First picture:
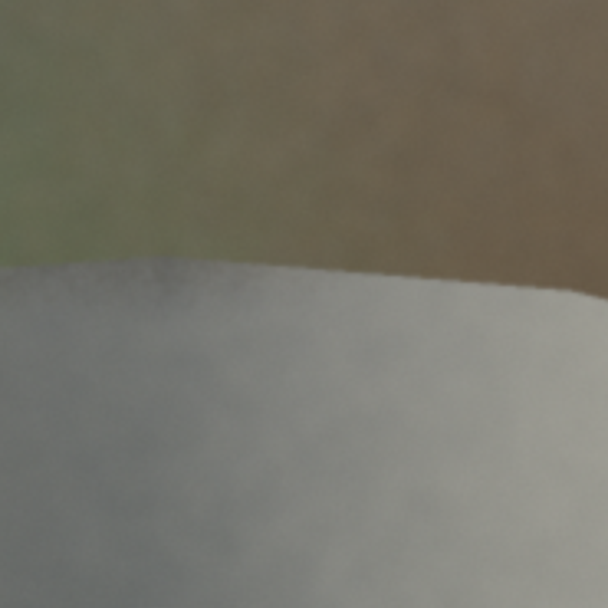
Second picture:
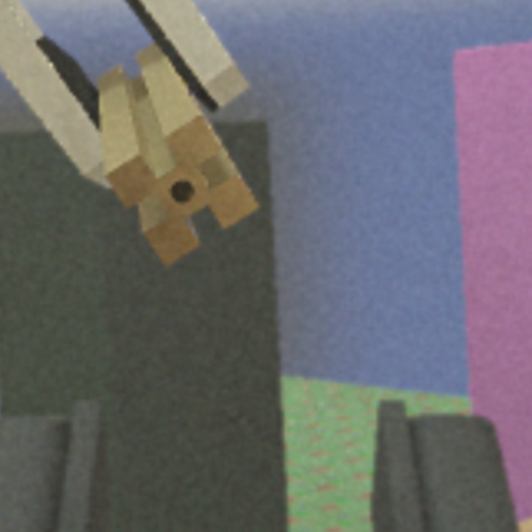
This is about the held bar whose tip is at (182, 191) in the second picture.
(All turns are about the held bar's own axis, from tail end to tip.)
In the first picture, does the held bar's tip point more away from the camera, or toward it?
away
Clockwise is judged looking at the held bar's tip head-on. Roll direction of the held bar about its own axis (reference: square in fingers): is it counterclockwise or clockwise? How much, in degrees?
clockwise, 4°
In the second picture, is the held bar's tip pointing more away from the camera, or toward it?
toward
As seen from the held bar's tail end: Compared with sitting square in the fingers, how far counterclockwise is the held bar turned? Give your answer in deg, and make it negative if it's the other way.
4
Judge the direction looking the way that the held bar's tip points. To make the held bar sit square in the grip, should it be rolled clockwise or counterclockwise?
clockwise
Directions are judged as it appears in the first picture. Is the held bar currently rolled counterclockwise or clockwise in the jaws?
counterclockwise
